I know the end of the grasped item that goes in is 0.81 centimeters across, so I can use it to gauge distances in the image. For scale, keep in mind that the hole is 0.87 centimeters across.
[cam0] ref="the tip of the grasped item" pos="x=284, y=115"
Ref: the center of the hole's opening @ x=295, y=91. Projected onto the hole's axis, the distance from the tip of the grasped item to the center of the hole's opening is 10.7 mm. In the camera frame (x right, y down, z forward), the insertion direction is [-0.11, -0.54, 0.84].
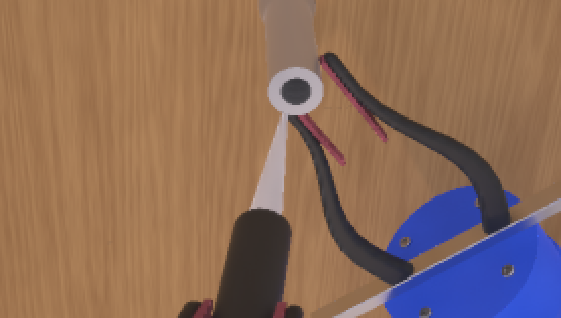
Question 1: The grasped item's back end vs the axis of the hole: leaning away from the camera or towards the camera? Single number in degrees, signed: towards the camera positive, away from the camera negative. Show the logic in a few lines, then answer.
Tip at x=284, y=115
50 mm back along its center line: x=262, y=228
If it were straight, that would be at x=292, y=228
The difference has a component of 1.6 px towards the camera
At about 3.57 px/mm, that's 1.6 / 3.57 = 0.4 mm
Its back end leans asin(0.4 / 50) = 0° that way
Answer: 0
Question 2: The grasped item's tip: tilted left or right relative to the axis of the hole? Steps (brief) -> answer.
Tip at x=284, y=115
50 mm back along its center line: x=262, y=228
If it were straight, that would be at x=292, y=228
The difference has a component of 30.0 px left
At about 4.52 px/mm, that's 30.0 / 4.52 = 6.6 mm
Its back end leans asin(6.6 / 50) = 8° that way, so its tip points right
Answer: right
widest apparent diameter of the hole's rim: 31 px
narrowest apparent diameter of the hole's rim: 27 px
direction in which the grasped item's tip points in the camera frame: [0.03, -0.54, 0.84]
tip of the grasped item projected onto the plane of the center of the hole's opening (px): x=282, y=96
